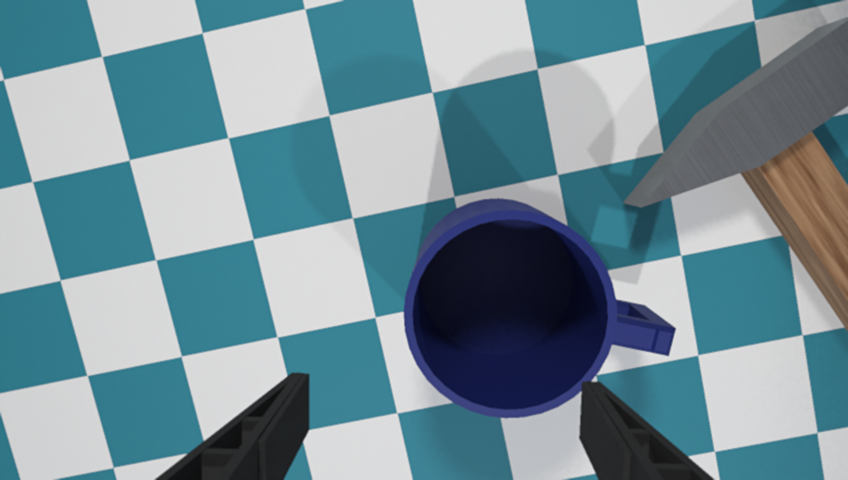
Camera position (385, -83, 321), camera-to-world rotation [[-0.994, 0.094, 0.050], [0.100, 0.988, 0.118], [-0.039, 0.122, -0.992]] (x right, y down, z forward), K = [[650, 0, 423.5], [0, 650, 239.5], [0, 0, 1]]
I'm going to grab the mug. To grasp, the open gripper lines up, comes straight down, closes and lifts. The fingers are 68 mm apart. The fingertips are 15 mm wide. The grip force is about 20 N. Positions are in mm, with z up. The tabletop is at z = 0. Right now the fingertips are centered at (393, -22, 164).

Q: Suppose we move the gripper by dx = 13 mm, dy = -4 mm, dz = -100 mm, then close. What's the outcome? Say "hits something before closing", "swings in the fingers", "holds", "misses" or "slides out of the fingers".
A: holds

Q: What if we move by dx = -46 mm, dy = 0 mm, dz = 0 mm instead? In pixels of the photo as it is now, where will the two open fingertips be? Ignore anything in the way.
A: (491, 386) and (768, 394)

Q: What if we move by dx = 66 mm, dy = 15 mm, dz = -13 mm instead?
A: (94, 453) and (334, 461)

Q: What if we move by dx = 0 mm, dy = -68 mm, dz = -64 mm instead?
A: (326, 140) and (527, 143)
